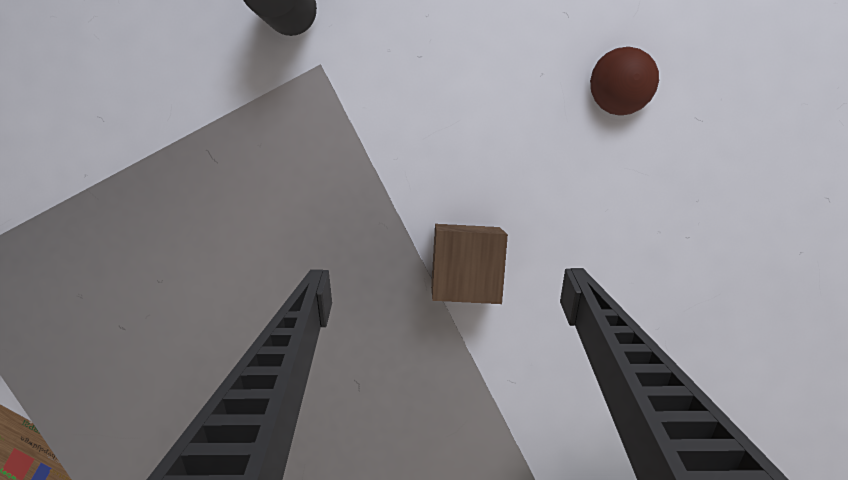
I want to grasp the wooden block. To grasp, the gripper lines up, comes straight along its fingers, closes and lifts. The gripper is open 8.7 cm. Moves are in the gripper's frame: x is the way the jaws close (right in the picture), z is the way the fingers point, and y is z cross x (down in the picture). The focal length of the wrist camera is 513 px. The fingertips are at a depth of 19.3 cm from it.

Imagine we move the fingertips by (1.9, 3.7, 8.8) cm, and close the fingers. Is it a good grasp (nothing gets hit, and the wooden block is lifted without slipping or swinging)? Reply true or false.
true
